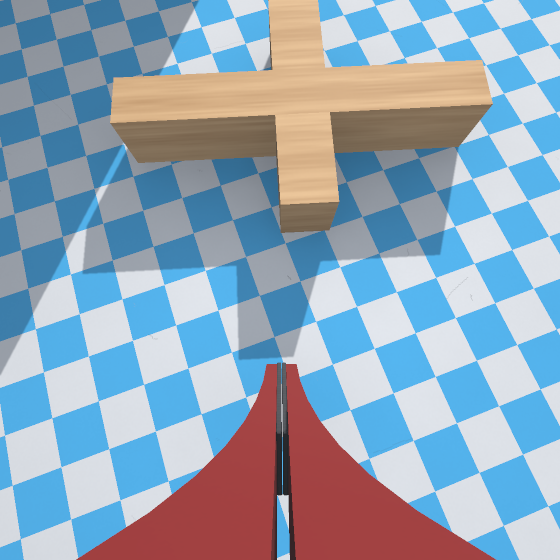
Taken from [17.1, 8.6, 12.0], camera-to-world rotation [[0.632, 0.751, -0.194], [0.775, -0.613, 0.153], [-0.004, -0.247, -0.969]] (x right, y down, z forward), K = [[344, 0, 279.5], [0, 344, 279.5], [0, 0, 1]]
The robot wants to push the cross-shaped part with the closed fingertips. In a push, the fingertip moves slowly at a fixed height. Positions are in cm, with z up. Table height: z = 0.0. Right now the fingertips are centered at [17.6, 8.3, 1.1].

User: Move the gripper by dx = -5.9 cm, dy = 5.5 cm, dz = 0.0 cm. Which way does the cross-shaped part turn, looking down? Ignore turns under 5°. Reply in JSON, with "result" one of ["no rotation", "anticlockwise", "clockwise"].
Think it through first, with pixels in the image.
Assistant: The push goes from [281, 387] to [296, 153].
In the image, it goes mostly up.
The center of mass is at [298, 114].
The push's line passes through the center of mass.
Pushing up, through the center of mass, slides it with almost no turn.
Answer: {"result": "no rotation"}

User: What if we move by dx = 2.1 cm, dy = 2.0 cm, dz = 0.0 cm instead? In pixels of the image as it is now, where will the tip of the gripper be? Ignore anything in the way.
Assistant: [376, 400]

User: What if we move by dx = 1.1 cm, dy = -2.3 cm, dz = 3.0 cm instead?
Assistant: [228, 513]

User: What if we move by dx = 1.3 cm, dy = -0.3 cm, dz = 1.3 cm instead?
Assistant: [304, 439]

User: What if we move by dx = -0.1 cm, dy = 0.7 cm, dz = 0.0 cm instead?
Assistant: [296, 368]
